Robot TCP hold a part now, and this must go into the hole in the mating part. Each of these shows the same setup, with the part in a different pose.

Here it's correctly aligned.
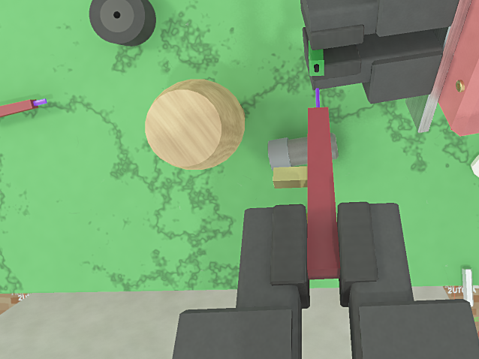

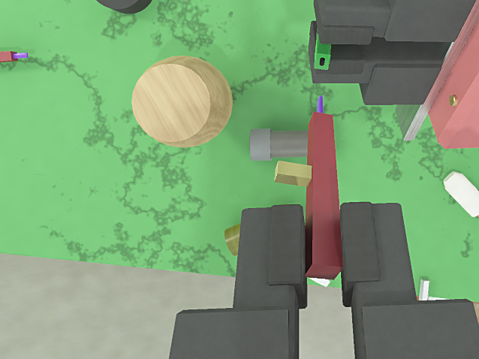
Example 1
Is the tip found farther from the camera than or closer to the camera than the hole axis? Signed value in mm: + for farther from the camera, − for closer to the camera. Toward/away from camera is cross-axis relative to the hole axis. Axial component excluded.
3
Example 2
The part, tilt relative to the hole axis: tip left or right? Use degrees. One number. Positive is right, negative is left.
-3
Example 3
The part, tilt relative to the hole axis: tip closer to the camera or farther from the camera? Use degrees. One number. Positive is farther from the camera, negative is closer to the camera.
5
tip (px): [319, 99]
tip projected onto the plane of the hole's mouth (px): [321, 67]

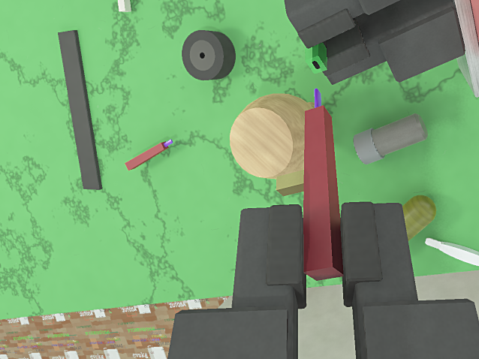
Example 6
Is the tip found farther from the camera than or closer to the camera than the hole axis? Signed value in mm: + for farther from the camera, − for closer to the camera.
1
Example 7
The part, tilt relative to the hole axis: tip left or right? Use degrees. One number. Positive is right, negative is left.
-2
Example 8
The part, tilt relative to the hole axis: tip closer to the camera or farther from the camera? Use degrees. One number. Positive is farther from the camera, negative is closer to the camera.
1
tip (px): [317, 91]
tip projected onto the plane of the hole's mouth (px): [317, 66]

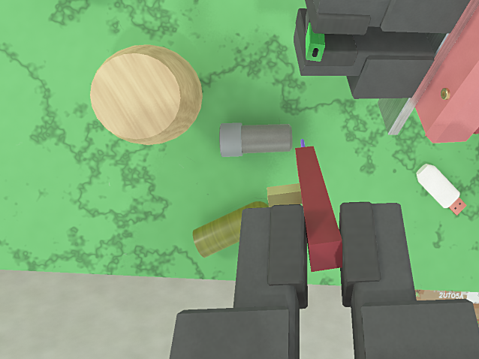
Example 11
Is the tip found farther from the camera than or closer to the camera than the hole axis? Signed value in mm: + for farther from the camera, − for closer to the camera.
31
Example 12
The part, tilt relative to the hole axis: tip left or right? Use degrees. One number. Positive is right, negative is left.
-6
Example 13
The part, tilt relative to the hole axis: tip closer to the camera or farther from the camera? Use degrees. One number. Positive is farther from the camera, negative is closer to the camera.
30
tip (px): [302, 143]
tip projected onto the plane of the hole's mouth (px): [302, 109]

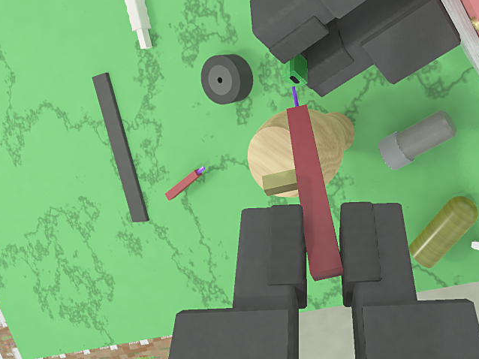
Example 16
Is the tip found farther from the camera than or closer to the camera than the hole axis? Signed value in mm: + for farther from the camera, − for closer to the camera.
3
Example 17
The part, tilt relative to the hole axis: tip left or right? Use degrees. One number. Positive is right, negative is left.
-9
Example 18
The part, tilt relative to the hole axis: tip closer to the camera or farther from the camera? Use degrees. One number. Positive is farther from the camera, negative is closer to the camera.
-2
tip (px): [294, 89]
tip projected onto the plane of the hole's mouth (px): [294, 85]
